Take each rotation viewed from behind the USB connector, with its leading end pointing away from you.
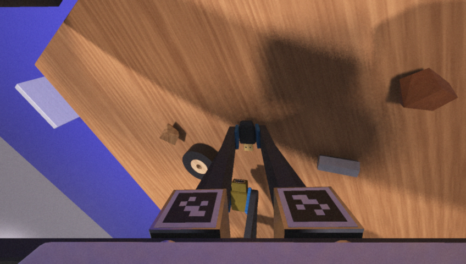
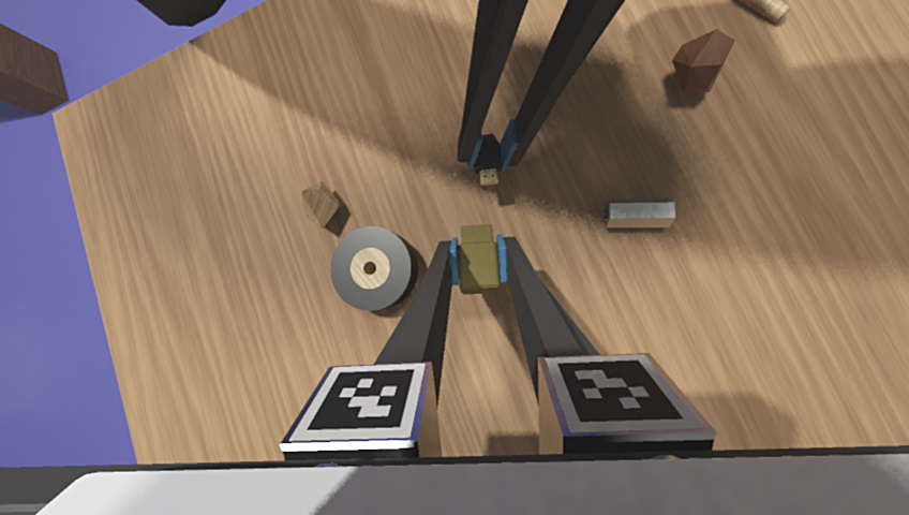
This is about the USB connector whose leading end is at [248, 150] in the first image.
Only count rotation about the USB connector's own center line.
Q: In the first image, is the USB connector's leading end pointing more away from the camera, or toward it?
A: away
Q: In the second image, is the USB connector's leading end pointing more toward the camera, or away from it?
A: toward
